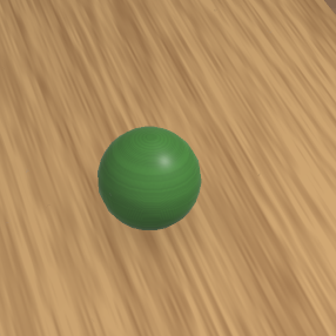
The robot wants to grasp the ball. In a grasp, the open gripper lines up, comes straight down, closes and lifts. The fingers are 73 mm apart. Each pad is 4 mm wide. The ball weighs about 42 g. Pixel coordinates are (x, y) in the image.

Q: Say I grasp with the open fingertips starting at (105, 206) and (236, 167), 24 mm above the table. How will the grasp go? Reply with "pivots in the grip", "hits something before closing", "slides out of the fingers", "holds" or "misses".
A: holds
